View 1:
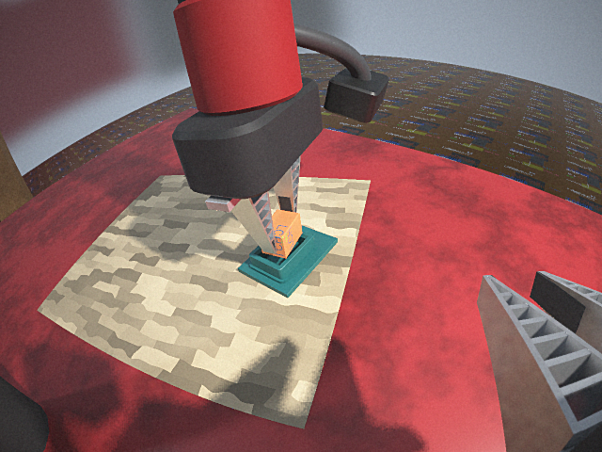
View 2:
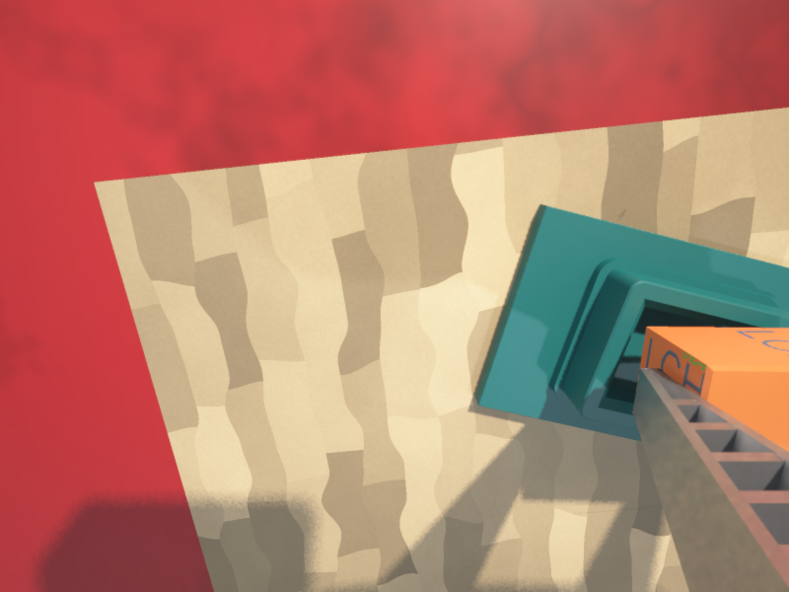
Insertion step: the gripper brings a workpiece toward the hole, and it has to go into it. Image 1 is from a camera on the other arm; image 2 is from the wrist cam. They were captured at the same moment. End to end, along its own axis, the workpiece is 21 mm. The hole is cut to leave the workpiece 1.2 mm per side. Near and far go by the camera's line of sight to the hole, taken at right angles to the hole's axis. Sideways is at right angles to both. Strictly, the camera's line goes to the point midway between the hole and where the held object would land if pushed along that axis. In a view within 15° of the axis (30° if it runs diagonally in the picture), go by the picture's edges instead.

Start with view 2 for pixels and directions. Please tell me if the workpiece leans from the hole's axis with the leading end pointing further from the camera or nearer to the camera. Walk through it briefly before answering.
If it were straight, the workpiece would be seen about 43° from end-on
It's seen about 41° from end-on
Its tail end leans 43 - 41 = 2° nearer to the camera, so its leading end points further from the camera
=> further

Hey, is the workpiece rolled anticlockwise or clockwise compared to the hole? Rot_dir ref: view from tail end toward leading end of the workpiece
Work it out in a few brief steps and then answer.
Across its leading end, its midline runs from [703, 409] to [719, 329]
Matched to the hole, that would run from [693, 408] to [730, 330]
So it's rolled about 14° anticlockwise
=> anticlockwise

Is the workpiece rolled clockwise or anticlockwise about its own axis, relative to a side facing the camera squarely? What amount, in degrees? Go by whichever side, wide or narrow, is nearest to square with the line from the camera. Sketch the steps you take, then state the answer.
Across its leading end, its midline runs from [703, 409] to [719, 329]
Square to the camera, that would run from [681, 403] to [742, 336]
So it's rolled about 32° anticlockwise
=> anticlockwise, 32°
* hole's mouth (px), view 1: [281, 244]
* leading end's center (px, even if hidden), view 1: [282, 243]
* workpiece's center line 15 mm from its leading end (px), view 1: [280, 228]
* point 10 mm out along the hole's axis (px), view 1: [279, 235]
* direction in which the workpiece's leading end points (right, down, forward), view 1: [0.08, 0.78, 0.63]
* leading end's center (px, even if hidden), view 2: [711, 370]
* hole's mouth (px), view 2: [699, 373]
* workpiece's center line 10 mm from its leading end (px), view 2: [745, 393]
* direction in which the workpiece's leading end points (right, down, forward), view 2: [0.03, -0.26, 0.96]
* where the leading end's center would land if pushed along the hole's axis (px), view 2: [703, 365]
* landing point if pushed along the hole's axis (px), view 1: [283, 245]

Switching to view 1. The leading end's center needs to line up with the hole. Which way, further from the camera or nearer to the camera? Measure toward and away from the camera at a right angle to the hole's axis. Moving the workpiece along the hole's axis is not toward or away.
further

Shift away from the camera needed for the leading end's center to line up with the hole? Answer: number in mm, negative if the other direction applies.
1.5
